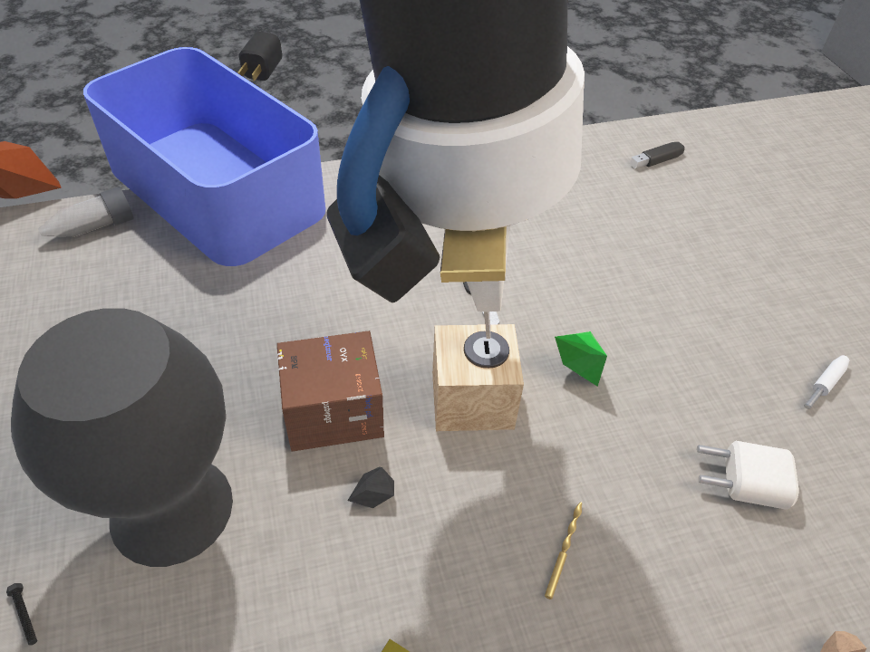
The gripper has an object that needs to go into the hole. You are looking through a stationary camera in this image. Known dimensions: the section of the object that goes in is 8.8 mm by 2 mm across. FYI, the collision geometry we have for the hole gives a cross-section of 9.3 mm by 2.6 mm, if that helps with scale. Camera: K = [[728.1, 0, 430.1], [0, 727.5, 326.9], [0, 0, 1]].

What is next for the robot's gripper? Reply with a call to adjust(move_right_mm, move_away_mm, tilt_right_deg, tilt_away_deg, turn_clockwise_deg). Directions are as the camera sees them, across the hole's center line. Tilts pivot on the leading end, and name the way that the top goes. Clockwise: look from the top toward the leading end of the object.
adjust(-0.2, -0.1, 7, 5, -7)
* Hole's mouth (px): (486, 347)
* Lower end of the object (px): (488, 335)
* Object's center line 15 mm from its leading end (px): (487, 318)
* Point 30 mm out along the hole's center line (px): (491, 310)
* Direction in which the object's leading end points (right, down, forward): [0.11, 0.61, 0.79]
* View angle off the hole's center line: 40 degrees
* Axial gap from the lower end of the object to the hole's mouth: 10.3 mm
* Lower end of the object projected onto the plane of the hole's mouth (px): (487, 347)
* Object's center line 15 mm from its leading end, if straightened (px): (491, 316)
